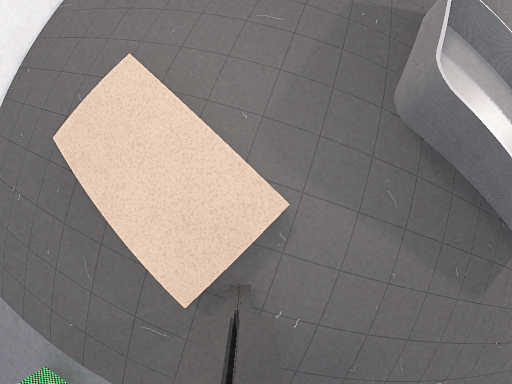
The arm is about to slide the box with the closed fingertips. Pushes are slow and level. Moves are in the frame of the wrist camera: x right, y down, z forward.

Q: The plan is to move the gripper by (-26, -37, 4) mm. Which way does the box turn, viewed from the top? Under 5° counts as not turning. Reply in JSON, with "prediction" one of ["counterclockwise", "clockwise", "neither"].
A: {"prediction": "neither"}

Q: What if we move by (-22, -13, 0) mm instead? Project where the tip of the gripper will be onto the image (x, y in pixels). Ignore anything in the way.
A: (205, 276)

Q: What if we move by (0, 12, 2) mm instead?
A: (241, 312)
